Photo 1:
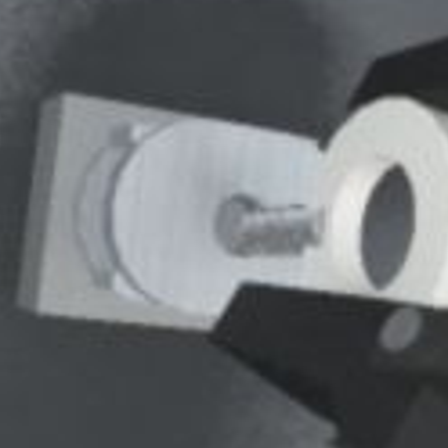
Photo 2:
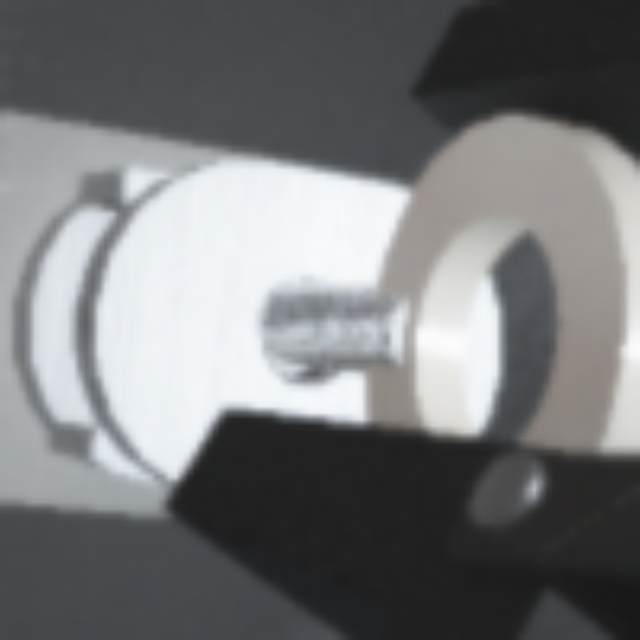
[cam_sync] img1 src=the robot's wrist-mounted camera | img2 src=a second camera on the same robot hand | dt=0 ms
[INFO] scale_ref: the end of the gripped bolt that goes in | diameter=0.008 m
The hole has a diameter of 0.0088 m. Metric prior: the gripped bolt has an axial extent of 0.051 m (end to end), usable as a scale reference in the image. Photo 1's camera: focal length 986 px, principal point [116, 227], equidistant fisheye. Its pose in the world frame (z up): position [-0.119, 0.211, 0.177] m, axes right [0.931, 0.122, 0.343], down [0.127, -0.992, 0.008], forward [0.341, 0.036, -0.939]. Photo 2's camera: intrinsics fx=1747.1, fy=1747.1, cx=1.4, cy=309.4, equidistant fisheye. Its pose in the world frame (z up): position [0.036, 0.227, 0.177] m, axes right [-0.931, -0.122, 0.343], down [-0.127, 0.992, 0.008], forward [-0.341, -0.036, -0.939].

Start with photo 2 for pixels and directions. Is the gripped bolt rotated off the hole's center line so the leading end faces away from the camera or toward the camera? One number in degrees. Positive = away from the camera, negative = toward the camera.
1
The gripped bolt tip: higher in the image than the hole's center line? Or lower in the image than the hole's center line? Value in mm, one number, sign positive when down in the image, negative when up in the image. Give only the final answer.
-1
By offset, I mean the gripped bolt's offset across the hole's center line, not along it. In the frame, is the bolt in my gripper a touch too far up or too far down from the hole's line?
up
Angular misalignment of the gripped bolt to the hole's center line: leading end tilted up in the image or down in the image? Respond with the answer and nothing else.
Up
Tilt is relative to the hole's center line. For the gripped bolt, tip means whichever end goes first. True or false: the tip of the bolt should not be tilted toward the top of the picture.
True
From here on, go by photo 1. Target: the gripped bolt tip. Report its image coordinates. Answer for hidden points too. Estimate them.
[257, 232]
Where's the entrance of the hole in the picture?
[242, 225]
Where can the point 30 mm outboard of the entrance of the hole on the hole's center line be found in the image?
[344, 227]
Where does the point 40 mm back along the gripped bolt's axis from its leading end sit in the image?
[412, 225]
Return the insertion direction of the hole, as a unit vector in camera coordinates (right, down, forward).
[-0.34, -0.01, 0.94]
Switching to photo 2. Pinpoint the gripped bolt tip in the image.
[293, 321]
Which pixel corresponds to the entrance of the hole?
[309, 332]
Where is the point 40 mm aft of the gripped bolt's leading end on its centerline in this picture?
[552, 348]
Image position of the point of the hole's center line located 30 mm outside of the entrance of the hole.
[499, 340]
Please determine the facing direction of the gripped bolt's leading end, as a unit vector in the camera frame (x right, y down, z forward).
[-0.32, -0.04, 0.95]
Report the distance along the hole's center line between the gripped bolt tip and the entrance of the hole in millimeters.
1 mm
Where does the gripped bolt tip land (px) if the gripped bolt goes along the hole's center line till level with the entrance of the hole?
[288, 321]
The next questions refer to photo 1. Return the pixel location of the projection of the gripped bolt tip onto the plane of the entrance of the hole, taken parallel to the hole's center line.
[255, 232]
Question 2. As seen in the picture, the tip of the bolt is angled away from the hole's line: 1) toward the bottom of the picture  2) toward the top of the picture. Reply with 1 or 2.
1
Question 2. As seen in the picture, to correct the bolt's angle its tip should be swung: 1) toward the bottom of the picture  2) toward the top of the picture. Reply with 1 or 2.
2
